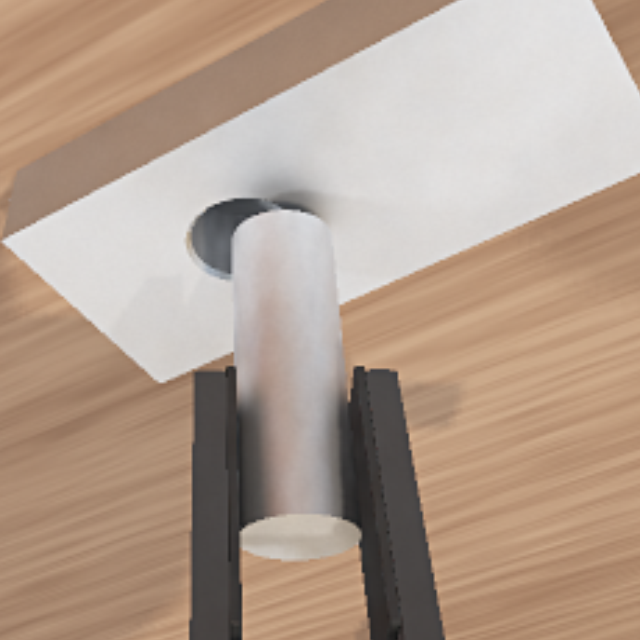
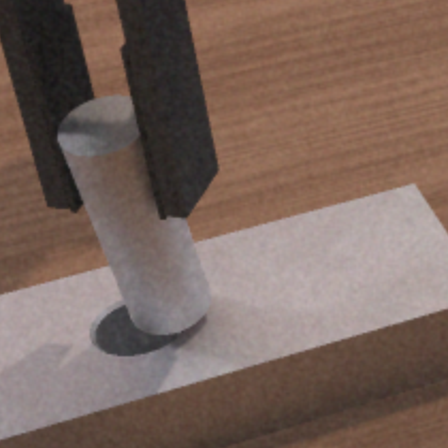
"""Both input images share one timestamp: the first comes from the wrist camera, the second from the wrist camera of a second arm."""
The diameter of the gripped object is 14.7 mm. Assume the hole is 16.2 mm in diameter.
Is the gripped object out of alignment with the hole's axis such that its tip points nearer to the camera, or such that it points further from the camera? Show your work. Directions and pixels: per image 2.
If it were straight, the gripped object would be seen about 54° from end-on
It's seen about 46° from end-on
Its back end leans 54 - 46 = 8° nearer to the camera, so its tip points further from the camera
Answer: further
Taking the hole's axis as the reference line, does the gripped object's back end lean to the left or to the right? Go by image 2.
left
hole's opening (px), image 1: [244, 241]
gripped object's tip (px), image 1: [282, 240]
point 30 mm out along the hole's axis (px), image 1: [250, 410]
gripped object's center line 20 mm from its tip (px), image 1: [289, 365]
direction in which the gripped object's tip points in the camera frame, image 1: [-0.01, -0.73, 0.69]
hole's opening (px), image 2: [139, 324]
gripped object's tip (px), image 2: [170, 303]
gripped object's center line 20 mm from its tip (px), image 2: [140, 224]
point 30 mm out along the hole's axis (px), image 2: [103, 184]
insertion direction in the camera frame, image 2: [0.08, 0.83, 0.55]
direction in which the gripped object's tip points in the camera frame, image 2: [0.12, 0.72, 0.68]
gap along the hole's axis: 2.8 mm
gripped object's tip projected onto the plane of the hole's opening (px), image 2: [173, 316]
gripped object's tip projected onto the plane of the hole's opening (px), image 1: [281, 226]
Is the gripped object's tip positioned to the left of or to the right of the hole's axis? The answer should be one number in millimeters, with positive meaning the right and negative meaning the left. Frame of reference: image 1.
+5.6
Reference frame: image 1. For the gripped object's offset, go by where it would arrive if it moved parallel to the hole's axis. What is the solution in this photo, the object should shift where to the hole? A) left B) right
A
